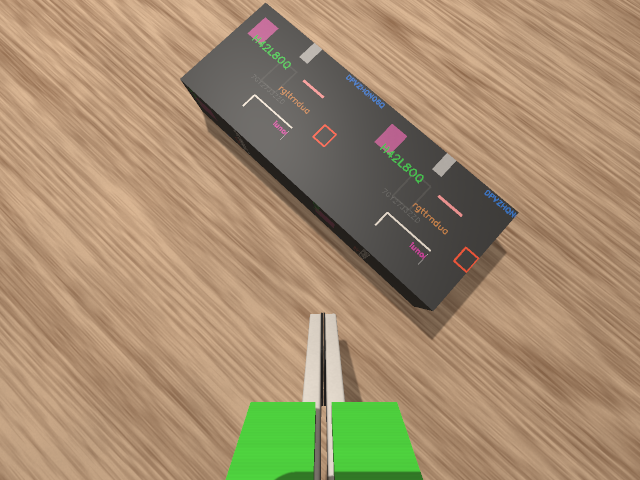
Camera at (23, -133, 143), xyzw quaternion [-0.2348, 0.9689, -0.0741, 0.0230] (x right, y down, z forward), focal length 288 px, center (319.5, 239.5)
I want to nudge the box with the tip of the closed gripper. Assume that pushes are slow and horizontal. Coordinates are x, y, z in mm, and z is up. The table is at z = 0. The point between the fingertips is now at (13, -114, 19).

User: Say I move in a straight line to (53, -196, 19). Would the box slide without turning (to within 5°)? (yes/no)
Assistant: yes

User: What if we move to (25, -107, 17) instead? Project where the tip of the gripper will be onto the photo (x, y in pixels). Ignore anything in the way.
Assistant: (291, 337)
